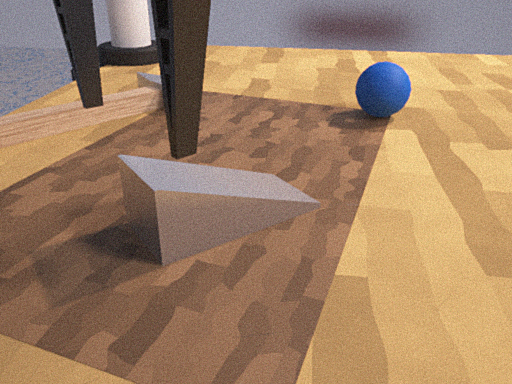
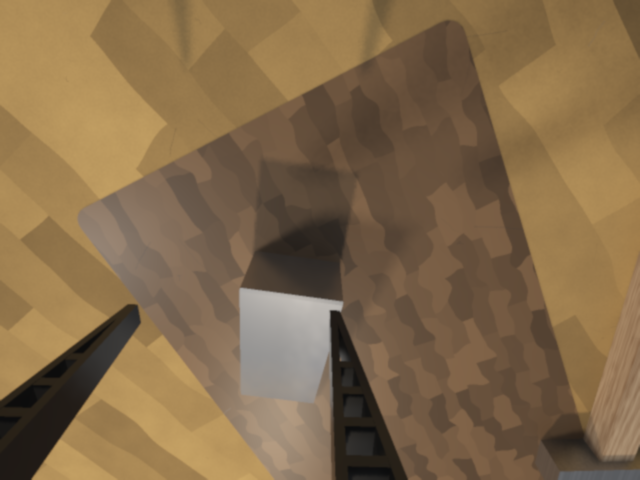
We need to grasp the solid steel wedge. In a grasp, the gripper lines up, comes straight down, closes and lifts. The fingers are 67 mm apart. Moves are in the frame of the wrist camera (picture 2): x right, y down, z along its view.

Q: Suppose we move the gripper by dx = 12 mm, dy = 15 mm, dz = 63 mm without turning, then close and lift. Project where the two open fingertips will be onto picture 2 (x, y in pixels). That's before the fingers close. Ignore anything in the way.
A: [220, 318] and [349, 322]

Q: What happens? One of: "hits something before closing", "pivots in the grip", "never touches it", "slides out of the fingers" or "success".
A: success
